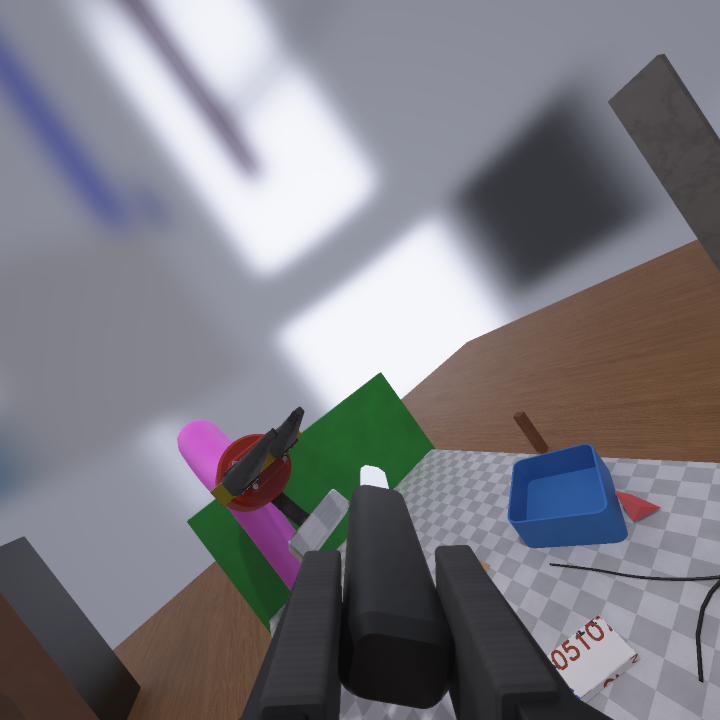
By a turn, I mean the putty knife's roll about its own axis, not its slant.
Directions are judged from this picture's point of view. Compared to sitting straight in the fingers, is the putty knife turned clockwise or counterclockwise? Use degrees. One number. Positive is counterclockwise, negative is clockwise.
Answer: -13

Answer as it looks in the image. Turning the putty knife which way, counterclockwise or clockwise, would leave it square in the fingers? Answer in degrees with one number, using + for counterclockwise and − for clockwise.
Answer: +13

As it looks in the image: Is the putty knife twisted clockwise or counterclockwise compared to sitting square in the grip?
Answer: Clockwise
